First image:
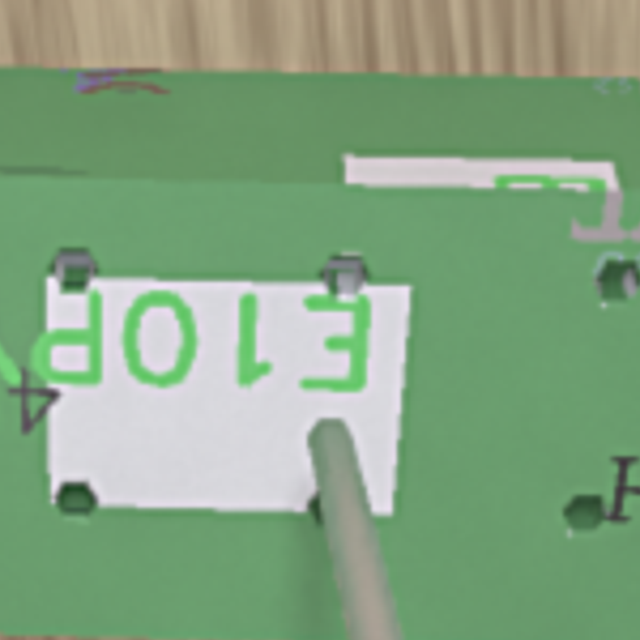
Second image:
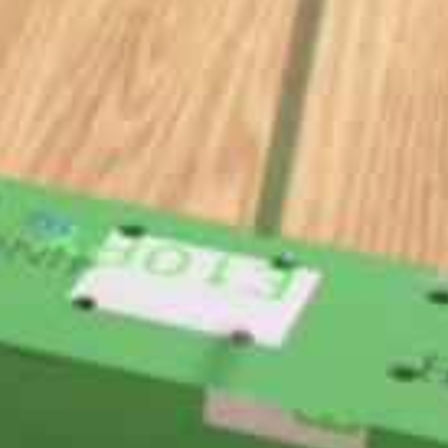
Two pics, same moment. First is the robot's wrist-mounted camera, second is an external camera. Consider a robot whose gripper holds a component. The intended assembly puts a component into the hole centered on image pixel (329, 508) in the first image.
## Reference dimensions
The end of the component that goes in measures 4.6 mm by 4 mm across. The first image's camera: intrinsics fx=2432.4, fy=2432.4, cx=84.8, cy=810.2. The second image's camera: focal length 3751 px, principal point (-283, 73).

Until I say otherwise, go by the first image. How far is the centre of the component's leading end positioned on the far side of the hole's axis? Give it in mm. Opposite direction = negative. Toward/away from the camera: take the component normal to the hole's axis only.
-15.2

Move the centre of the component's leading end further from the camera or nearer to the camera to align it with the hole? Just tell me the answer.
Further

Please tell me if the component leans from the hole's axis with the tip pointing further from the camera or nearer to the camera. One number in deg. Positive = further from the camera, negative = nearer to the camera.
-2

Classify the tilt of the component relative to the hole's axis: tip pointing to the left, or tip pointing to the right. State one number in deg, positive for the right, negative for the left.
-6

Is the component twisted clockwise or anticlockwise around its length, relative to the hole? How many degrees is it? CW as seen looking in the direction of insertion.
0°
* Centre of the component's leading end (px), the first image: (329, 434)
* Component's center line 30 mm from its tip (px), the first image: (369, 610)
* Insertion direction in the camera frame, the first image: [0.06, -0.62, 0.79]
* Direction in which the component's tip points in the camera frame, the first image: [-0.04, -0.64, 0.77]
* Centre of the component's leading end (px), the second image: (264, 233)
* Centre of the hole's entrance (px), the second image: (240, 336)
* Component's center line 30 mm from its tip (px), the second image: (295, 78)
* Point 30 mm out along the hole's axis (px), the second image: (254, 175)
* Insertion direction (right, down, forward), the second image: [-0.01, 0.89, 0.45]
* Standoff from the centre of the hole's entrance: 11.4 mm
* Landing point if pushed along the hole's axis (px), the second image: (259, 292)
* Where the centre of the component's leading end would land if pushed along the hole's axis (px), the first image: (326, 379)

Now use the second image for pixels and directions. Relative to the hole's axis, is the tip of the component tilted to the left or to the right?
Left

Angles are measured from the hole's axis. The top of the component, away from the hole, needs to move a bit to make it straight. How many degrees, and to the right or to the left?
5° to the left
